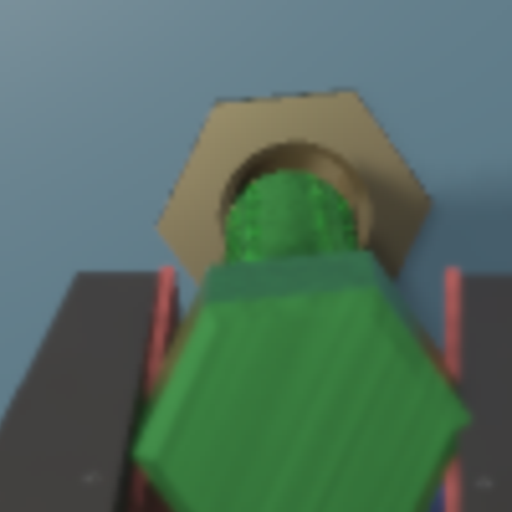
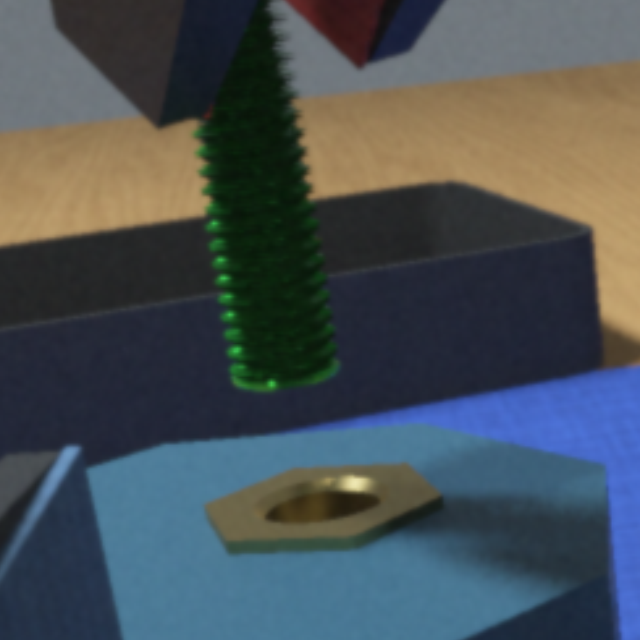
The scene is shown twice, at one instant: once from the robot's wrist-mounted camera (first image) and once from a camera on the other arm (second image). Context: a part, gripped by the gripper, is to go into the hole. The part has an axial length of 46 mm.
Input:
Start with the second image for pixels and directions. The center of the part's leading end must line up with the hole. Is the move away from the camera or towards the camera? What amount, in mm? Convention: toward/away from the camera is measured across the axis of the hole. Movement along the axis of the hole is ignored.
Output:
1.0 mm towards

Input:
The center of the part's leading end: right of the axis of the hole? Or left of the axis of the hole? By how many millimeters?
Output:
1.4 mm left

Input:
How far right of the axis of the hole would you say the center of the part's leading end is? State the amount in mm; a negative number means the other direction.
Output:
-1.4

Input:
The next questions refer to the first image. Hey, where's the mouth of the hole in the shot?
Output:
(295, 216)

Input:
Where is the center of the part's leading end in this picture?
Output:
(291, 231)

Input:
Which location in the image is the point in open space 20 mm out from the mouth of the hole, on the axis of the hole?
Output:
(300, 281)

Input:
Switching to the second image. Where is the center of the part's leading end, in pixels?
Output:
(287, 376)

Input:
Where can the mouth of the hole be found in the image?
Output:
(321, 499)

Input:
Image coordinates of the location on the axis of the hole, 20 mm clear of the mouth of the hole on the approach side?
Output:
(288, 286)

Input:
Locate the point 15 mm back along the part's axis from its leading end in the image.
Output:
(260, 209)

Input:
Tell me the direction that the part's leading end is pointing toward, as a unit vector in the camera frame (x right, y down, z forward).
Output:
[0.09, 0.93, 0.34]

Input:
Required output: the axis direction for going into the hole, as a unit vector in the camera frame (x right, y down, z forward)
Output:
[0.09, 0.93, 0.34]

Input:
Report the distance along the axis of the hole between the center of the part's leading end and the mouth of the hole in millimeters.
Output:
11.7 mm

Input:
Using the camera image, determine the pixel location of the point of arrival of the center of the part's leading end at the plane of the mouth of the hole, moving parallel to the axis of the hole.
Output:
(306, 498)

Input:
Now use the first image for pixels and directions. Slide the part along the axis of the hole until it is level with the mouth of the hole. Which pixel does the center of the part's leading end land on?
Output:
(288, 197)
